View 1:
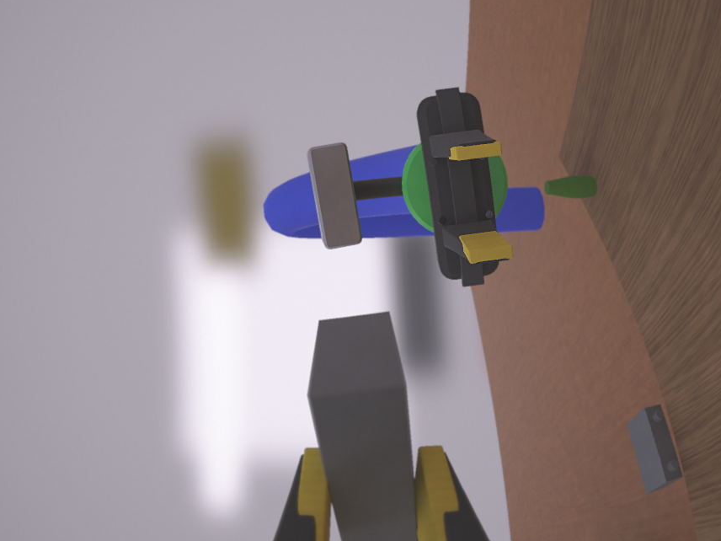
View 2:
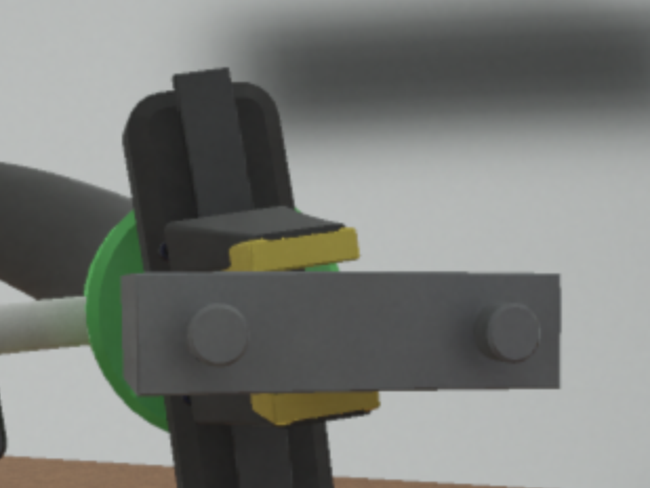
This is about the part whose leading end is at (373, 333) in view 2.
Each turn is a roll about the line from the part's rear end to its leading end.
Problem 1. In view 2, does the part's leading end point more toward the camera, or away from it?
Toward
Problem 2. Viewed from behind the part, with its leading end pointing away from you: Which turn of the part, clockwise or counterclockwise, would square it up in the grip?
Clockwise
